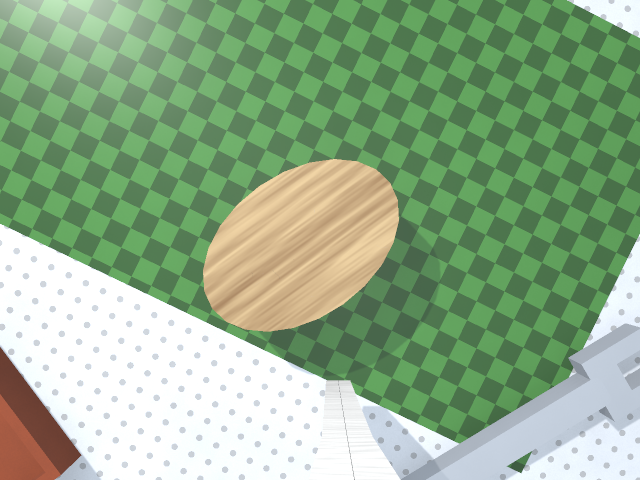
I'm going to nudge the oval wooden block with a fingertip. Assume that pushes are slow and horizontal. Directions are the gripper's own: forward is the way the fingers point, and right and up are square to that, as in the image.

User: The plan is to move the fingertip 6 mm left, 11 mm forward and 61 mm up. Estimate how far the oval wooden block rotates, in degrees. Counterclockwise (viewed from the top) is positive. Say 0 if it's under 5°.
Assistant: 7

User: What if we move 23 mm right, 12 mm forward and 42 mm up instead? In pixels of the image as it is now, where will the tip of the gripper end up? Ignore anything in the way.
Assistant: (381, 301)

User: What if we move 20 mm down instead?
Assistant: (337, 419)
